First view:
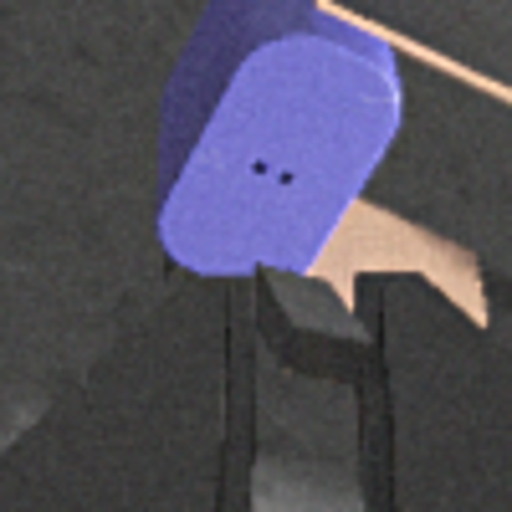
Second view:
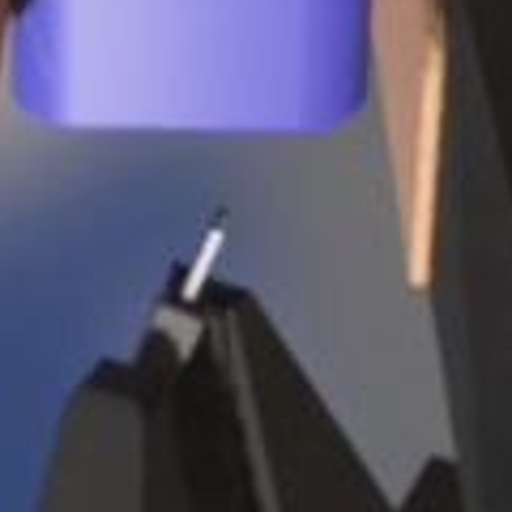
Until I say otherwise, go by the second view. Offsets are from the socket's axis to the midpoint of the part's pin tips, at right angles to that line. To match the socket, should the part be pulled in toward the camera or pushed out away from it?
Pushed out
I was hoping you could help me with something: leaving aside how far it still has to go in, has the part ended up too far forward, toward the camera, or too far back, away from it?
forward
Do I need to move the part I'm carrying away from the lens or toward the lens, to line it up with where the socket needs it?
I need to move it away from the lens.
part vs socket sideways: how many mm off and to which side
2 mm, right
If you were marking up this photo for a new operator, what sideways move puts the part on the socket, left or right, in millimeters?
Left, 2 mm
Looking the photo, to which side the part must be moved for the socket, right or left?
Left
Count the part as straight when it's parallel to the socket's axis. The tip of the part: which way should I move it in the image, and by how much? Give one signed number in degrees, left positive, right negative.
20°
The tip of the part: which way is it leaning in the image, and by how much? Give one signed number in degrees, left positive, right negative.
-20°
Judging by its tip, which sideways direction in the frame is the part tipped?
Right
